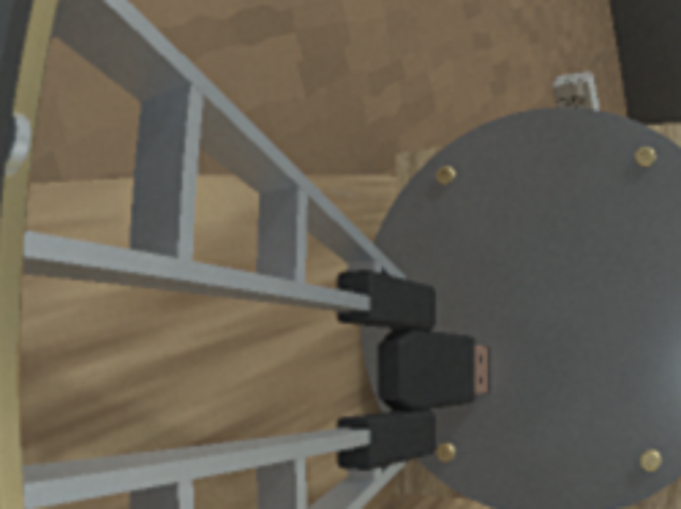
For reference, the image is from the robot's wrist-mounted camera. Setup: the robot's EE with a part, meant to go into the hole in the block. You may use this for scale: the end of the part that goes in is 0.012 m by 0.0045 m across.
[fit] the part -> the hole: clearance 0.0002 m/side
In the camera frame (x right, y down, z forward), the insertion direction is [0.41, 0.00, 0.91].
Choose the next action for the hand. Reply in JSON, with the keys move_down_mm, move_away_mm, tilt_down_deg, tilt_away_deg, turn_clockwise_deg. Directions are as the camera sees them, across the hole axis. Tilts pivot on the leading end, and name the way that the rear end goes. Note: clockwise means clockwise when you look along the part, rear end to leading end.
{"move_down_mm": 0.0, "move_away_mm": 0.1, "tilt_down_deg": 0, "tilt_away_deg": 0, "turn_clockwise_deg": 0}
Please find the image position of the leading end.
(480, 369)
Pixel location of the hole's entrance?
(480, 369)
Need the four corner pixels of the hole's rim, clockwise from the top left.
(471, 346), (488, 346), (488, 393), (471, 393)
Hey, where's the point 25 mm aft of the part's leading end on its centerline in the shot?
(442, 369)
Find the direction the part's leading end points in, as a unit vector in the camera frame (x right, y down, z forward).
[0.41, 0.00, 0.91]
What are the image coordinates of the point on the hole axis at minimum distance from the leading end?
(479, 369)
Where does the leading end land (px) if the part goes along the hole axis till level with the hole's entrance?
(480, 369)
